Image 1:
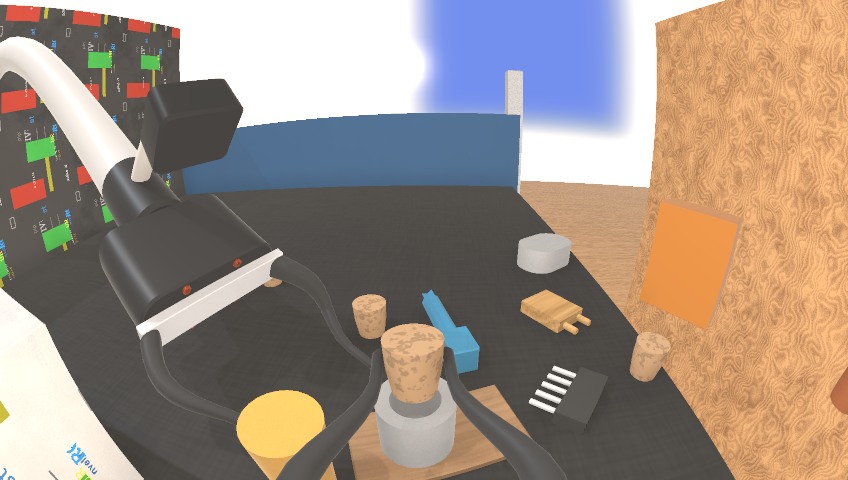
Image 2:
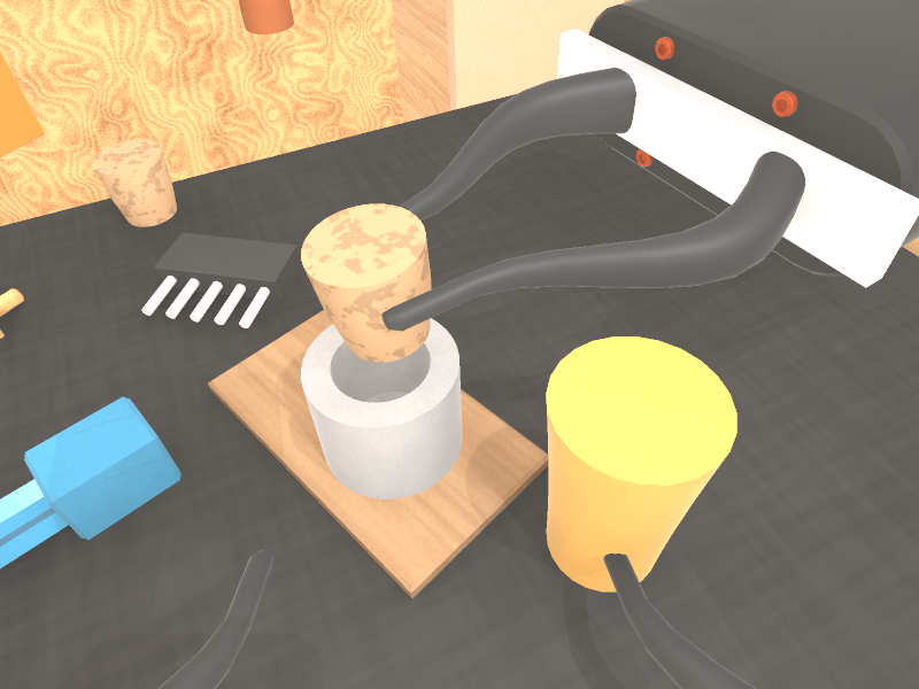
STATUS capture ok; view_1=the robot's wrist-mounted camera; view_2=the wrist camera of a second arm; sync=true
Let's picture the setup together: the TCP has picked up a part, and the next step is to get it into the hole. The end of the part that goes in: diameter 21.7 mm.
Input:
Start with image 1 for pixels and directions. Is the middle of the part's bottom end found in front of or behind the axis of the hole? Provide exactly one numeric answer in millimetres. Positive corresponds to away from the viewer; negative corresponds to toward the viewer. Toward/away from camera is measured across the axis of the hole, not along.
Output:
-2.8
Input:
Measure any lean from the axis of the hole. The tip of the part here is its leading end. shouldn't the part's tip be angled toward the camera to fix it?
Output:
no
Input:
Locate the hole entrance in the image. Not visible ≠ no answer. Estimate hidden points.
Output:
x=415, y=398
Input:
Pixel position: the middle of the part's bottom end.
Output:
x=414, y=388
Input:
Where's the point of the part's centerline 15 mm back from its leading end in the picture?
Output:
x=413, y=358
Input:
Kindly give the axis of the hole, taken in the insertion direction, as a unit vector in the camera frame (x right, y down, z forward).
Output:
[0.01, 0.94, 0.35]
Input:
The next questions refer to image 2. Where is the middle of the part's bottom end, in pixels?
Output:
x=387, y=328
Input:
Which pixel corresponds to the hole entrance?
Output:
x=380, y=362
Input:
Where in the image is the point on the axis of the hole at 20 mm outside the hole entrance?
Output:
x=368, y=295
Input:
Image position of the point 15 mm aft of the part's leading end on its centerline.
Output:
x=373, y=277
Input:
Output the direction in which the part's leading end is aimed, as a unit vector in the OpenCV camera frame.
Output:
[0.11, 0.65, 0.75]
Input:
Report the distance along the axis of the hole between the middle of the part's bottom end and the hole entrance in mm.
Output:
9.1 mm
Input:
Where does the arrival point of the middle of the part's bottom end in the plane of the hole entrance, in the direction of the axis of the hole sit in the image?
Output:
x=392, y=357
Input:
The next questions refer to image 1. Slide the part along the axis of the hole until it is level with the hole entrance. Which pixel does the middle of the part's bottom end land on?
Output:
x=415, y=403
